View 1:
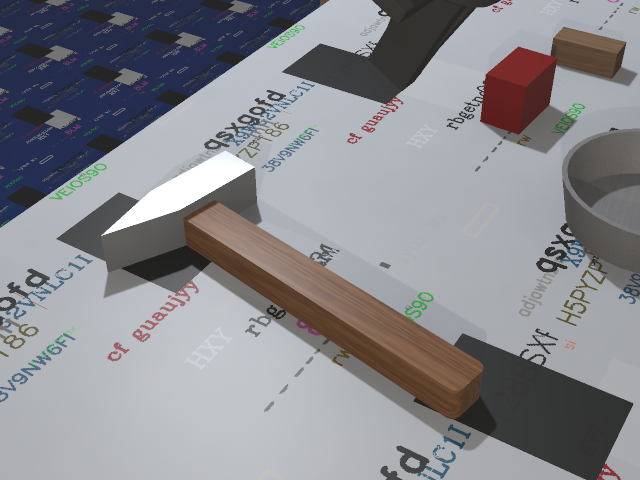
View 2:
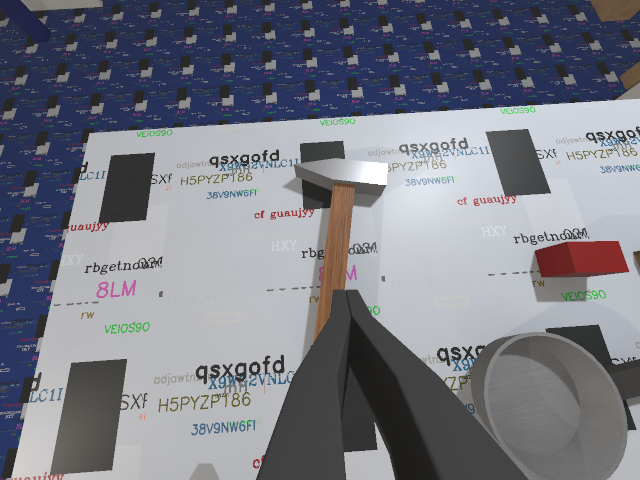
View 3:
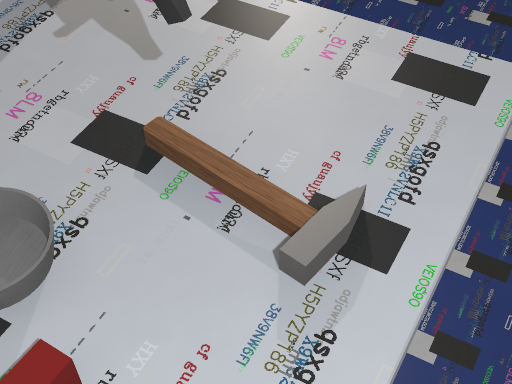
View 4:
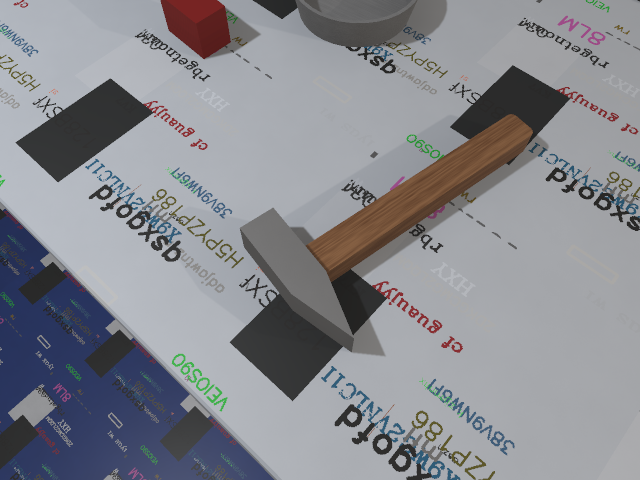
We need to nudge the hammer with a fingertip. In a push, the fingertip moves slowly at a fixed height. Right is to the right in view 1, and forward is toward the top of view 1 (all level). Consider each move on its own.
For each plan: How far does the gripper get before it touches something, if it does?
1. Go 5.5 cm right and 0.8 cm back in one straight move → All the way
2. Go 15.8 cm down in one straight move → About 14.6 cm
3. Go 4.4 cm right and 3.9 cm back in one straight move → All the way
